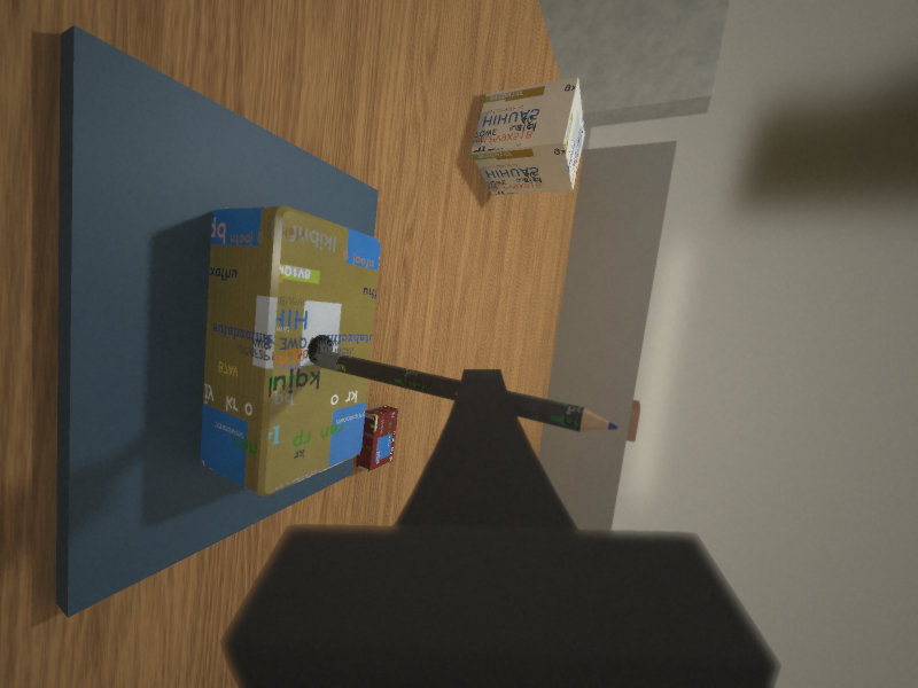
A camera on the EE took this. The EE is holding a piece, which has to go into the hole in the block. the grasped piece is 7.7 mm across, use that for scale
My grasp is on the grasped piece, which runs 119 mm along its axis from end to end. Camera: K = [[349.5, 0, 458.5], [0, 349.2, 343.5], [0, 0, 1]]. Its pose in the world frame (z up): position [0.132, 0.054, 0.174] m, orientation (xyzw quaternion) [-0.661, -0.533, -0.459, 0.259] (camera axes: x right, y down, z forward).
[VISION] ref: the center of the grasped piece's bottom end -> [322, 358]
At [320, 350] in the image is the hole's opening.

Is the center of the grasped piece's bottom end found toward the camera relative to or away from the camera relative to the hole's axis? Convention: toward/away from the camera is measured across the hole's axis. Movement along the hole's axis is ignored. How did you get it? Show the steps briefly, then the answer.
Leading end at [322, 358], hole at [320, 350]
Gap along the axis ≈ 1.0 mm
Pushed straight in, it lands at [321, 358]
Its miss has a component of 2.5 px away from the camera
Scale that way ≈ 1.79 px/mm
Offset = 2.5 / 1.79 = 1.4 mm
Answer: away

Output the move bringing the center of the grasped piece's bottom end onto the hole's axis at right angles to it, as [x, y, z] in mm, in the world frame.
[-3.8, 0.5, 0.0]

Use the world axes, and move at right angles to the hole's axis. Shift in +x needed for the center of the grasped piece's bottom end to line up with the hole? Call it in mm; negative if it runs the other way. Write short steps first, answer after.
Move down in the image ≈ -3.5 mm, along [0.87, -0.49, 0.00]
Move away from the camera ≈ -1.4 mm, along [0.49, 0.87, 0.00]
x: -3.5 × 0.87 + -1.4 × 0.49 = -3.7 mm
Answer: -3.7

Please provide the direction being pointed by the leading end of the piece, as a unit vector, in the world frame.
[0.00, 0.00, -1.00]

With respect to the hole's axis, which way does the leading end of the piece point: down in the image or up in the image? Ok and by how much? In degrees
0°

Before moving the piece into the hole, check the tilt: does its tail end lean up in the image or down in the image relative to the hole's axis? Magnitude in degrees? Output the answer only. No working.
0°

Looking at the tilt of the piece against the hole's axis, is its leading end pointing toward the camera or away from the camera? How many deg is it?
0°
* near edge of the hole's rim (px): [308, 347]
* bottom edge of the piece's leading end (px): [321, 365]
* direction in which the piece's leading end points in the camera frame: [-0.88, -0.15, 0.44]
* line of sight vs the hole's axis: 43°
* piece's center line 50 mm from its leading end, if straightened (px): [417, 381]
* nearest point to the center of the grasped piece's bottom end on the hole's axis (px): [322, 350]
